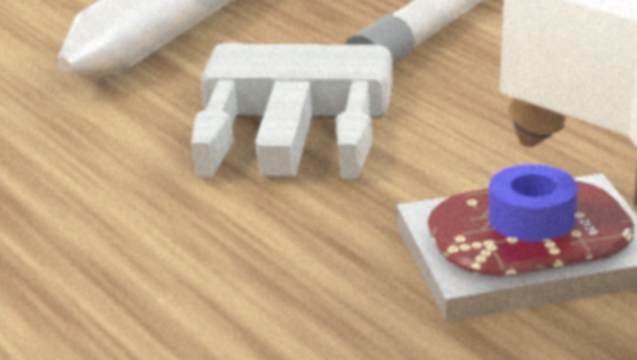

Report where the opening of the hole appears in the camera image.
(533, 185)

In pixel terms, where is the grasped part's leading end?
(527, 142)

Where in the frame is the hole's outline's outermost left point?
(510, 184)

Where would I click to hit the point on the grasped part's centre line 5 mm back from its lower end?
(536, 117)

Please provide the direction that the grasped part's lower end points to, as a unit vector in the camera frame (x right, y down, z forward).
[-0.27, 0.71, 0.65]

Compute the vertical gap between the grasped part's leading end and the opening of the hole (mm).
8.0

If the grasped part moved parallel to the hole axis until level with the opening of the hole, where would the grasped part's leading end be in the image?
(525, 185)

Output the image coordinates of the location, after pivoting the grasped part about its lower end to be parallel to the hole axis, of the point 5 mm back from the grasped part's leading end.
(528, 113)

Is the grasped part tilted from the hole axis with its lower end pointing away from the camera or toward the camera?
Away

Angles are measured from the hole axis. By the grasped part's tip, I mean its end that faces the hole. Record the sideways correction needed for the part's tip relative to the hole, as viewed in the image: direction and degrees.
Right, 15°

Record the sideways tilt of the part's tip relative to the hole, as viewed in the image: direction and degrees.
Left, 15°

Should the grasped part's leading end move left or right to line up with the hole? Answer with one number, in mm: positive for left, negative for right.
-1.2

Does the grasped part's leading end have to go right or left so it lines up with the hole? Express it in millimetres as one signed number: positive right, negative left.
1.2
